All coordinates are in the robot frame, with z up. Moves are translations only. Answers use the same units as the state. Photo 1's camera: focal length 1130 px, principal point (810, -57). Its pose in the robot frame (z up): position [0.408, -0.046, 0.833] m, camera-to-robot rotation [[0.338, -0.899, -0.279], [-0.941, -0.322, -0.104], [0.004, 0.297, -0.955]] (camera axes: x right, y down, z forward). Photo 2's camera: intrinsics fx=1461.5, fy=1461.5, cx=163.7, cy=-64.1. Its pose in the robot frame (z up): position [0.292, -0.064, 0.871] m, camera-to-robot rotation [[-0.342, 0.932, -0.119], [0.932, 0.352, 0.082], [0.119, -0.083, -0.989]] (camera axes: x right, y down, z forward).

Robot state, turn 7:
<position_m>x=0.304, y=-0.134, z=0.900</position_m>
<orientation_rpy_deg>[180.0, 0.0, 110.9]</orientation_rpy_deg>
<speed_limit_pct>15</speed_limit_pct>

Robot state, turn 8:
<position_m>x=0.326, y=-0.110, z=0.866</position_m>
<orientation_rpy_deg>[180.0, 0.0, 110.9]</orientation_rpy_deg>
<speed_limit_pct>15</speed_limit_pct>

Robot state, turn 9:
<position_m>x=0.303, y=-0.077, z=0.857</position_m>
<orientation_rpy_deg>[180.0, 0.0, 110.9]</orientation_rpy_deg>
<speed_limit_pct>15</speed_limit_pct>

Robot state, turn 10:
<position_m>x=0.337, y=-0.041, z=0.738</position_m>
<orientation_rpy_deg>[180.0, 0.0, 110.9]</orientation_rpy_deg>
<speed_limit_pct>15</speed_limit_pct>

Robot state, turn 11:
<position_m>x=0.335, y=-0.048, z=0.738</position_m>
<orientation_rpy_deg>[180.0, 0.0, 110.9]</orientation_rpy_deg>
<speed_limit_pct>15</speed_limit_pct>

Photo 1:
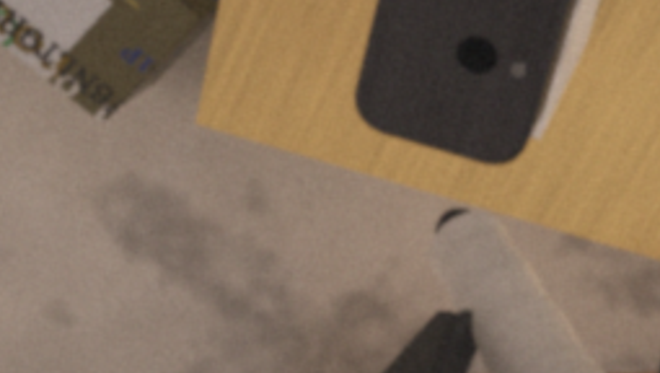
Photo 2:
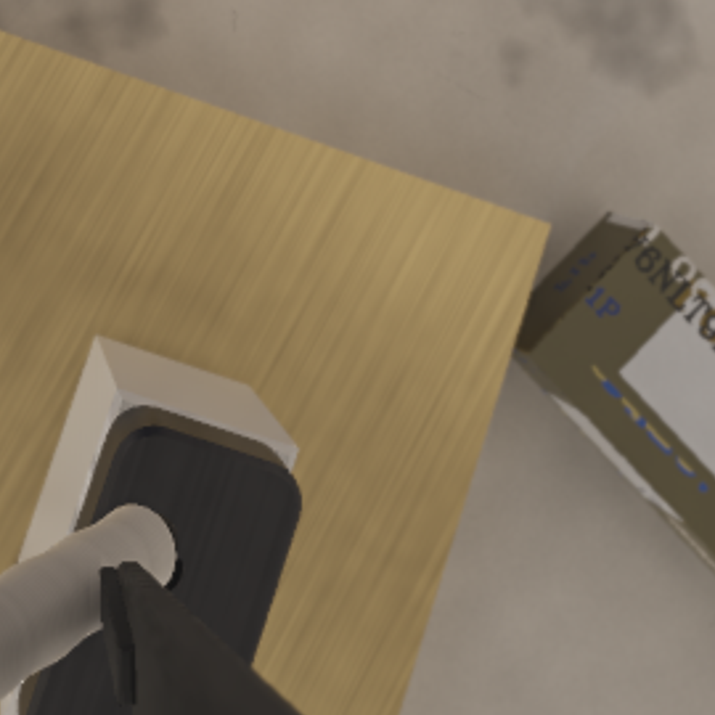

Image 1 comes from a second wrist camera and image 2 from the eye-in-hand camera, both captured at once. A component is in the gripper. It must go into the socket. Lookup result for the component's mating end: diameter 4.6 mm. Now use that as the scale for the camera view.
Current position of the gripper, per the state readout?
x=0.335, y=-0.048, z=0.738

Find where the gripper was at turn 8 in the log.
x=0.326, y=-0.110, z=0.866

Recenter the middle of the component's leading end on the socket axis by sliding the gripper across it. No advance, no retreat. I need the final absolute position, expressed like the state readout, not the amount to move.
x=0.345, y=-0.042, z=0.738
